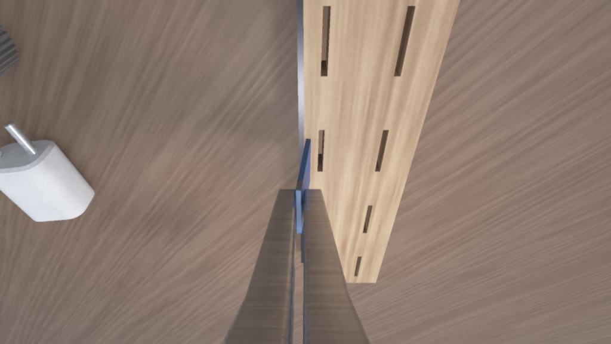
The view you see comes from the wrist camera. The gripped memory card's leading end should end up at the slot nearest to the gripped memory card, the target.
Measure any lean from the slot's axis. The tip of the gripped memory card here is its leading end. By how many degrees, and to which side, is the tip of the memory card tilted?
7° to the right
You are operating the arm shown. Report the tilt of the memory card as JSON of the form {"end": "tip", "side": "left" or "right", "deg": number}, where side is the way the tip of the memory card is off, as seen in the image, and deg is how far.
{"end": "tip", "side": "right", "deg": 7}
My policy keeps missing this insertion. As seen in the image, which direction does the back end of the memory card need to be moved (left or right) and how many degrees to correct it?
Right, 7 degrees
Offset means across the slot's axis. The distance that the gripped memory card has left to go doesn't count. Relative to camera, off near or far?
Far
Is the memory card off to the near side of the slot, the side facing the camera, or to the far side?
far
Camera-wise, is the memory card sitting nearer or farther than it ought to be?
farther
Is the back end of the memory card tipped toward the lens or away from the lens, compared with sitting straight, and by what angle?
Toward the lens, 4°
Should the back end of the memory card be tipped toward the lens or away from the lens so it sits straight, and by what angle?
Away from the lens, 4°
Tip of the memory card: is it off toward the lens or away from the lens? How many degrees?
Away from the lens, 4°
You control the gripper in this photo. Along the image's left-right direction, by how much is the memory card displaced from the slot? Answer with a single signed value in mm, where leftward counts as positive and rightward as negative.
+5.7 mm
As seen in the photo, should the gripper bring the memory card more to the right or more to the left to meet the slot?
It should bring it more to the right.
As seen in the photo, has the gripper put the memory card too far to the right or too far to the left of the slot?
It has put it too far to the left.
